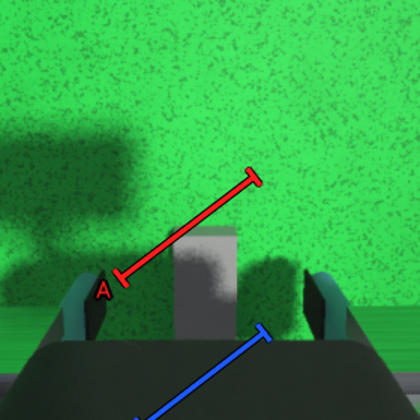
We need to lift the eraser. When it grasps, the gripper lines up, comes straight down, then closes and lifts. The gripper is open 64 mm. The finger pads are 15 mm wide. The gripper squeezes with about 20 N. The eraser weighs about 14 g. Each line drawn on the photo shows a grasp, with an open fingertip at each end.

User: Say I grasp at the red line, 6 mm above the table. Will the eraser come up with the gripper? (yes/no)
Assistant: no
